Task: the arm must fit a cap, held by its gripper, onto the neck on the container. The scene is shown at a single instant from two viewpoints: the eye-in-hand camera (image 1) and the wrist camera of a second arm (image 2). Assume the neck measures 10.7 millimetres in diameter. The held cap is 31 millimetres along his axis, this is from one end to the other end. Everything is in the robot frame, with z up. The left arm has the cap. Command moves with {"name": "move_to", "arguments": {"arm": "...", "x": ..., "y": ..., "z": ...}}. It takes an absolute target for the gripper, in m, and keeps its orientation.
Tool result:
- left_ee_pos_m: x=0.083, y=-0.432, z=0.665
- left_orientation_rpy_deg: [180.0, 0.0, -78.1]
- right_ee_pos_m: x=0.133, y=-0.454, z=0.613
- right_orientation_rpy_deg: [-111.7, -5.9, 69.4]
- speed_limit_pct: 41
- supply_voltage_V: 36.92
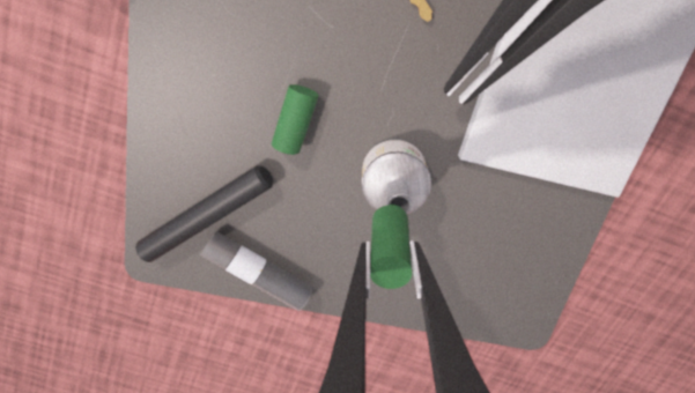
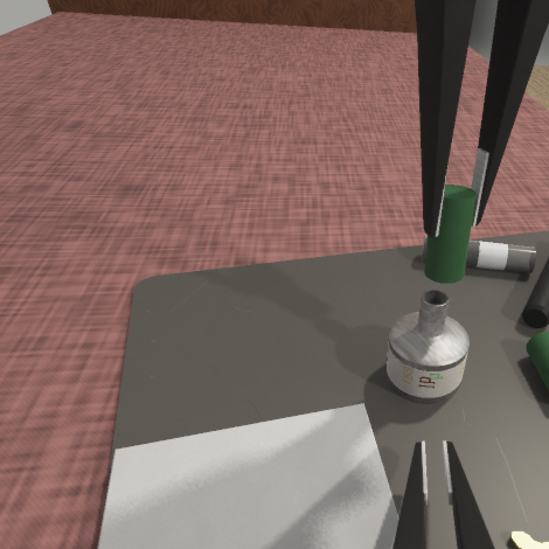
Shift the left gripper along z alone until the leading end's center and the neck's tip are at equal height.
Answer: {"name": "move_to", "arguments": {"arm": "left", "x": 0.083, "y": -0.432, "z": 0.657}}

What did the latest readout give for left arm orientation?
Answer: [180.0, 0.0, -78.1]
